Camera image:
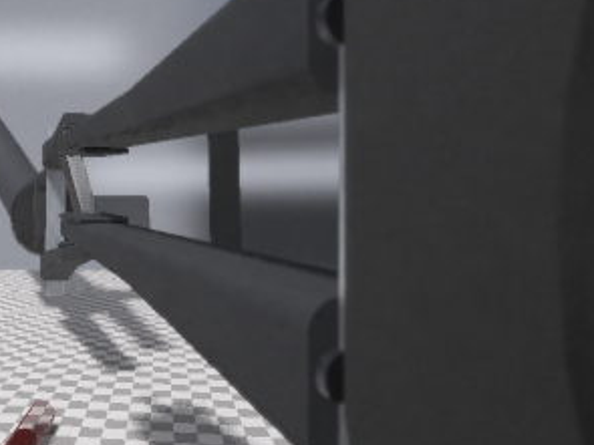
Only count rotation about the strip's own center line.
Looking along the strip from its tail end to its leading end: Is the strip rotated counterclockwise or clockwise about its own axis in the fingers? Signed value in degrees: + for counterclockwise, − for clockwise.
16
